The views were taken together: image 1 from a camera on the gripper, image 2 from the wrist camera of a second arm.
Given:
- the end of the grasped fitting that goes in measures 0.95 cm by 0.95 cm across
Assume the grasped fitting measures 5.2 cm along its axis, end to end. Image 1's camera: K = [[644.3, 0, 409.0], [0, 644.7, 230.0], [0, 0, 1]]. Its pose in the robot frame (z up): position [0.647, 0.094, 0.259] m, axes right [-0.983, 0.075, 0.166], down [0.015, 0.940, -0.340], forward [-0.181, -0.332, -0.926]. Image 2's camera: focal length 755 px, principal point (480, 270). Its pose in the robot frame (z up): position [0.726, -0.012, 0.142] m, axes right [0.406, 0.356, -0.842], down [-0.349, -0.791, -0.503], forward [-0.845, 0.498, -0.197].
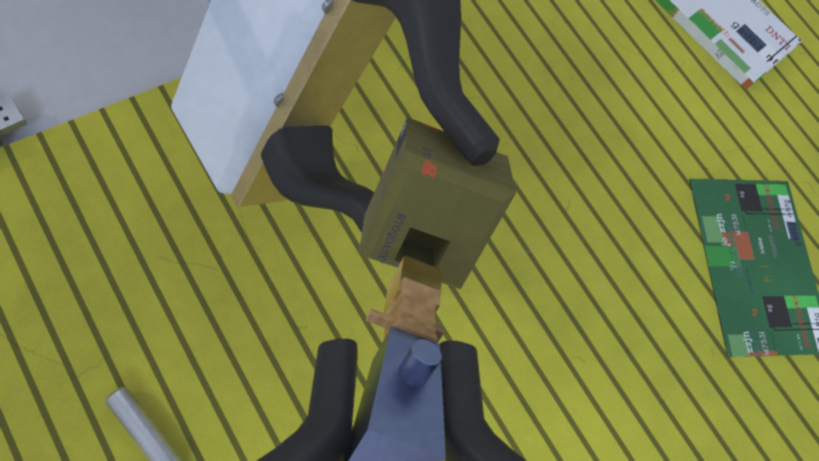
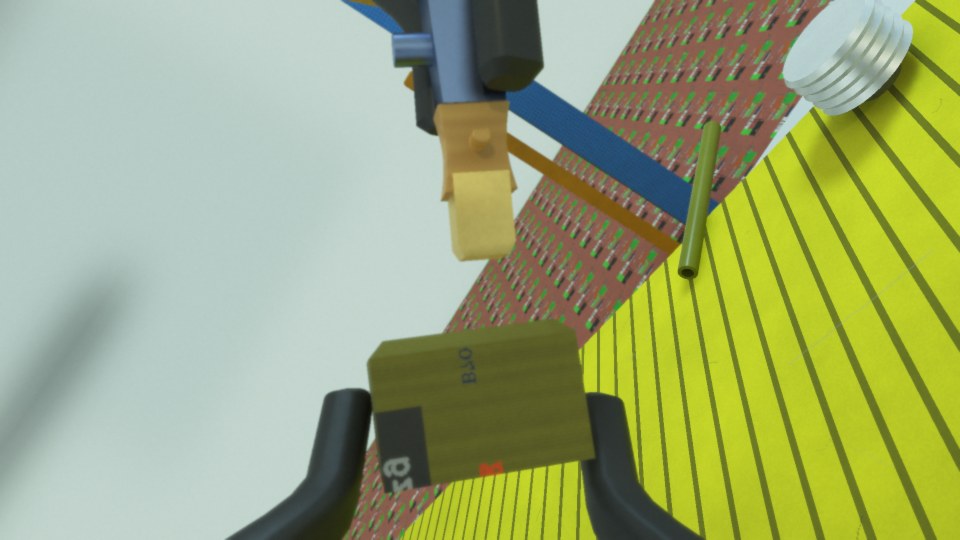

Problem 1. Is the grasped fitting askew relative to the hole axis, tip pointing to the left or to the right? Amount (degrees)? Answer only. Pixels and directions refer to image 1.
4° right
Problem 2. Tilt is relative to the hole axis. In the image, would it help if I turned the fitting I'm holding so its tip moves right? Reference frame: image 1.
No
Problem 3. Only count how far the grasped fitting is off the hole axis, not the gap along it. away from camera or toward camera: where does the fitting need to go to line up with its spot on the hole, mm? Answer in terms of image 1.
away from camera, 2.1 mm
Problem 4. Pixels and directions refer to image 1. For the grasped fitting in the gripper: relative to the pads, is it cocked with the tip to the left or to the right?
Right
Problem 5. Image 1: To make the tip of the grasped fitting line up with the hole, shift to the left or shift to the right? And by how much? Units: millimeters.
1.5 mm right
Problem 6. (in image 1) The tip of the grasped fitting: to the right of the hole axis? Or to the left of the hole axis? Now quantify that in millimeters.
1.5 mm left
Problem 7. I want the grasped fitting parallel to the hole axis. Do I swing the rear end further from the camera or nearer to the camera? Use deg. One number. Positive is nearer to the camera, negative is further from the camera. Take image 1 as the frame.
1
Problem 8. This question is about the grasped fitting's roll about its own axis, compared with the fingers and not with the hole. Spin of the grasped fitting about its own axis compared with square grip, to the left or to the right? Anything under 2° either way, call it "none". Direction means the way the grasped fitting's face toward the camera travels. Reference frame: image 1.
Right
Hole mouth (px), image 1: (422, 251)
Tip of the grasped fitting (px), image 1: (415, 273)
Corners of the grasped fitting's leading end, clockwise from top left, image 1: (407, 255), (437, 267), (424, 290), (394, 279)
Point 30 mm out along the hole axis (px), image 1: (421, 332)
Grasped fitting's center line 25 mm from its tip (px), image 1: (405, 349)
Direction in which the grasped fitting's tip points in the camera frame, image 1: [0.09, -0.56, 0.83]
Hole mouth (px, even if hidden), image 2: (500, 328)
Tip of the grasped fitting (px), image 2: (484, 257)
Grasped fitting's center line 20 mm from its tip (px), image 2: (473, 142)
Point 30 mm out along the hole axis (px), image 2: (476, 159)
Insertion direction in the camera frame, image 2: [0.14, 0.98, -0.12]
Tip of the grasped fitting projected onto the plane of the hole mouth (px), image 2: (494, 328)
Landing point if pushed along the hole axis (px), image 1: (416, 243)
